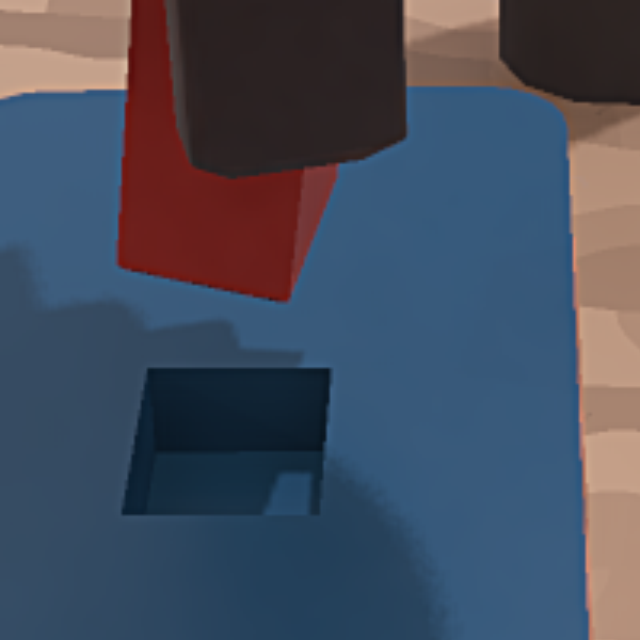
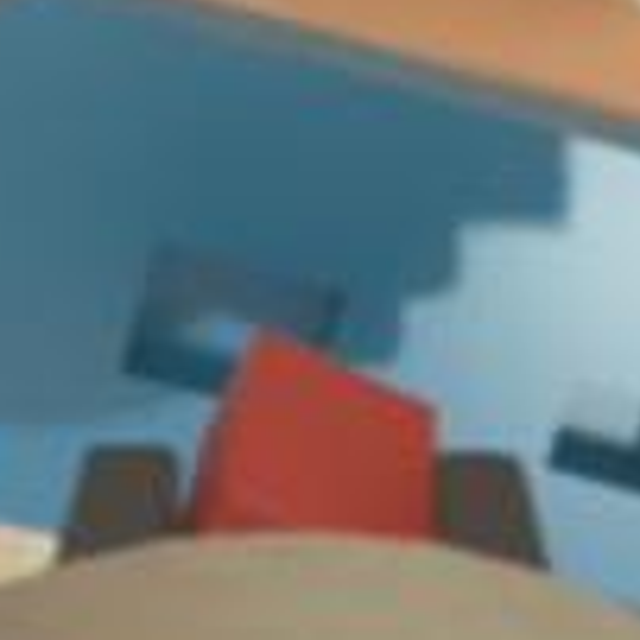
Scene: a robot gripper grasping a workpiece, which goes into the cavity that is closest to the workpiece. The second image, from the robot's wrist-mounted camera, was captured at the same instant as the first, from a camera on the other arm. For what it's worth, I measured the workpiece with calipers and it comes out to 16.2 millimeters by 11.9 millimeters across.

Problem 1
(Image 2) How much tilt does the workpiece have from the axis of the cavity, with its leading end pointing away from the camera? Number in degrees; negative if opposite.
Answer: -8
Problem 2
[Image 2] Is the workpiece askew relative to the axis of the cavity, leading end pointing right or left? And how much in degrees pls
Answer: Right, 4°
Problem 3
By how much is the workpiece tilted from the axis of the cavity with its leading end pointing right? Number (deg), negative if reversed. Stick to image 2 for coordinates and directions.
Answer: 4
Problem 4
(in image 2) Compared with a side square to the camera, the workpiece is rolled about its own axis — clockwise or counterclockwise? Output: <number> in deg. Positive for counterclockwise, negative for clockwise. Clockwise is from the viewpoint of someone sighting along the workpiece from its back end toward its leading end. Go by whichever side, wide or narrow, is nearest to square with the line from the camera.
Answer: -19
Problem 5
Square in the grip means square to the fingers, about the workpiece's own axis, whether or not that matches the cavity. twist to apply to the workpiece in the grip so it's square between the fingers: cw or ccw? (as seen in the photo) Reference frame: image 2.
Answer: ccw
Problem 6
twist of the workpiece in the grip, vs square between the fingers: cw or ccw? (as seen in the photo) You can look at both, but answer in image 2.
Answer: cw
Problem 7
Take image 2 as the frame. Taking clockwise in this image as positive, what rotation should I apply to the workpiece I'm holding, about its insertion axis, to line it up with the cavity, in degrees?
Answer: -9°
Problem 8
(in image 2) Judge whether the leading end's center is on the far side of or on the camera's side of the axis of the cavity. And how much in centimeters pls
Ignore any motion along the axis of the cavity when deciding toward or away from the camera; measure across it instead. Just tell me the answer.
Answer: Far side, 0.19 cm
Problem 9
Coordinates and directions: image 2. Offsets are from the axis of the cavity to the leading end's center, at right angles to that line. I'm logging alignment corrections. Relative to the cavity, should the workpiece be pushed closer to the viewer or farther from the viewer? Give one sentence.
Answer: It should be pushed closer to the viewer.
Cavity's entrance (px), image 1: [230, 439]
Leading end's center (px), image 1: [229, 228]
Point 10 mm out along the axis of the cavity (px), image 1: [220, 317]
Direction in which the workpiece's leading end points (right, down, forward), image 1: [-0.12, 0.72, 0.69]
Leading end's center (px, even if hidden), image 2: [318, 416]
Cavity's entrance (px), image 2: [231, 332]
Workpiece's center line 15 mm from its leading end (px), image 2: [303, 530]
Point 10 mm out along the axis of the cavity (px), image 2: [225, 379]
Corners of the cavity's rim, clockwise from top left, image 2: [157, 239], [346, 292], [304, 424], [118, 373]
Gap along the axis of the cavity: 1.20 cm
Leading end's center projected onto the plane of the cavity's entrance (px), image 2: [317, 358]
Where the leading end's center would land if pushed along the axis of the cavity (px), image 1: [240, 373]
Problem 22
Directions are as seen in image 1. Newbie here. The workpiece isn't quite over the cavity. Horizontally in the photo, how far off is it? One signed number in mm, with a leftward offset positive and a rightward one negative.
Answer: -1.1 mm
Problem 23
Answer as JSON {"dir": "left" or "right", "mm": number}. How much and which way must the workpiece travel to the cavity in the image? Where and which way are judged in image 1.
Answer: {"dir": "left", "mm": 1.1}
